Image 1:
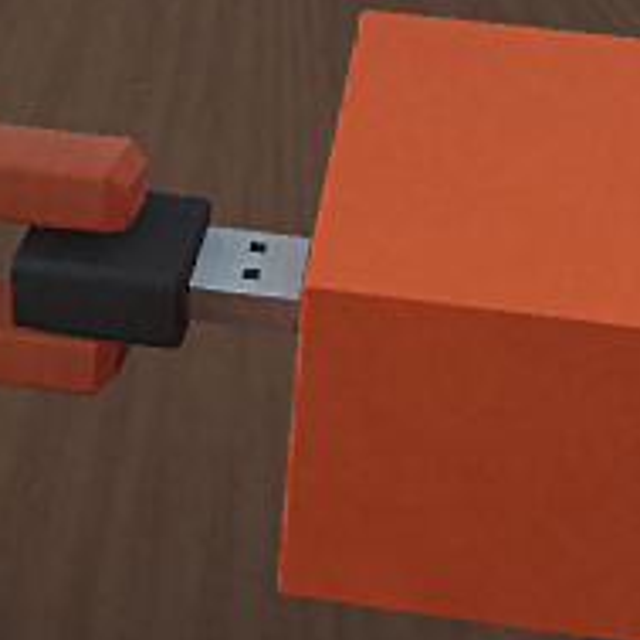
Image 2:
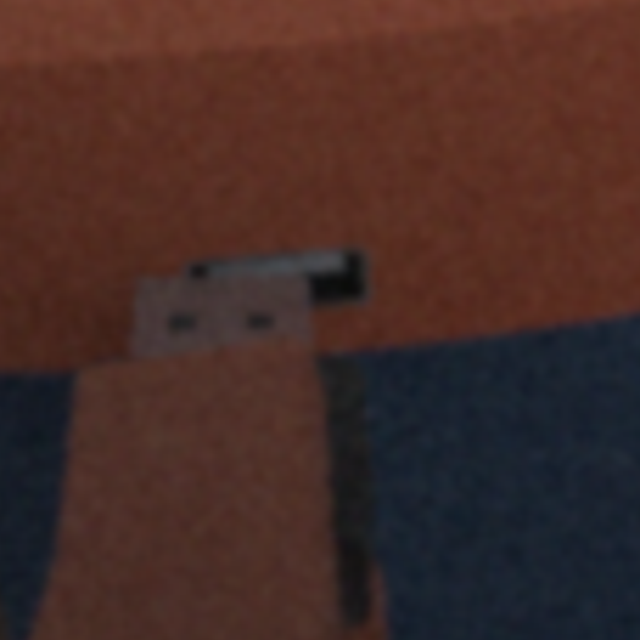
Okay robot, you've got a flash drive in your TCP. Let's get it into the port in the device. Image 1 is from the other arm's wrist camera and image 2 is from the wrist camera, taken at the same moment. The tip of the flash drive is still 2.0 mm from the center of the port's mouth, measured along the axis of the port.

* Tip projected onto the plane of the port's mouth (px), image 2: (223,281)

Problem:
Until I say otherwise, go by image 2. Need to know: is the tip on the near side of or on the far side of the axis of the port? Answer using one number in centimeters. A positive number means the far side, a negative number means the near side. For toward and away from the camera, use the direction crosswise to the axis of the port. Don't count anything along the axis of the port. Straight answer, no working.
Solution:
-0.02
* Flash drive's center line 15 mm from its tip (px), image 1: (169,268)

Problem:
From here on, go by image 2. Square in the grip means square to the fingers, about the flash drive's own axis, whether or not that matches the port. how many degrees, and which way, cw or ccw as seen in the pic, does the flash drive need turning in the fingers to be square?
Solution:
11.2° ccw
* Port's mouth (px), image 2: (278,283)
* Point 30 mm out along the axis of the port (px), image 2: (288,569)
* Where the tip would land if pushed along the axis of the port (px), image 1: (324,286)
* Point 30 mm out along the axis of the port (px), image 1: (42,276)
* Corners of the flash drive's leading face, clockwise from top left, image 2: (137,275), (307,271), (308,318), (140,321)

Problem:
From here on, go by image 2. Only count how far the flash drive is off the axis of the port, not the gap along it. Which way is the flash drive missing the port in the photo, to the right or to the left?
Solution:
It's missing it to the left.

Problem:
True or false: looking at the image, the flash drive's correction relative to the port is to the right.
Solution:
True

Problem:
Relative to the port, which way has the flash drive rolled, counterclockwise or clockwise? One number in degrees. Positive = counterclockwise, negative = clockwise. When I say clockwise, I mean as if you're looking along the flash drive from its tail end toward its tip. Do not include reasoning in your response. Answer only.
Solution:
-4.2

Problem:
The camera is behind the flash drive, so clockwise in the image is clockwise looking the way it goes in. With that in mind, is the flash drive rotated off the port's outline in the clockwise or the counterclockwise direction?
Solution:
It's rotated off in the clockwise direction.
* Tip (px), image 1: (305,284)
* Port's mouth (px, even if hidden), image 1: (320,310)
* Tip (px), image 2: (223,297)
